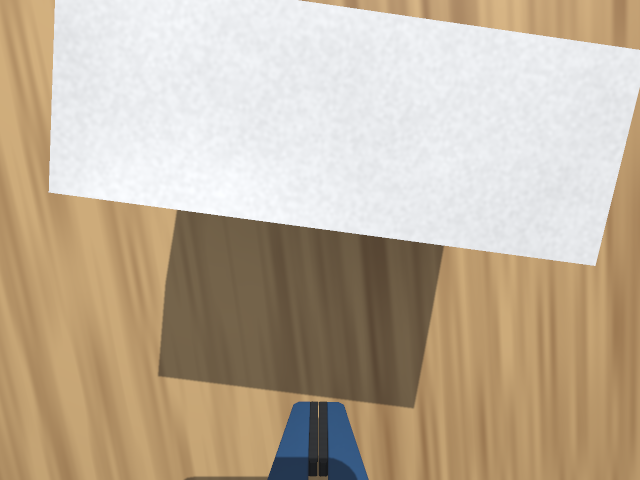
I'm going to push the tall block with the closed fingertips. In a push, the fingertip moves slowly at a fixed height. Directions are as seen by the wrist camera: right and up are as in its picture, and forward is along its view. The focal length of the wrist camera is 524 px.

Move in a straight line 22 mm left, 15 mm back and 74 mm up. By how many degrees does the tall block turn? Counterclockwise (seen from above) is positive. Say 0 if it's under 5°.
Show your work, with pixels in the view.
The push goes from (318, 407) to (212, 74).
In the view, it goes mostly up.
The center of mass is at (333, 127).
The push's line passes left of the center of mass.
Pushing up, left of the center of mass, turns it clockwise.
Answer: -33
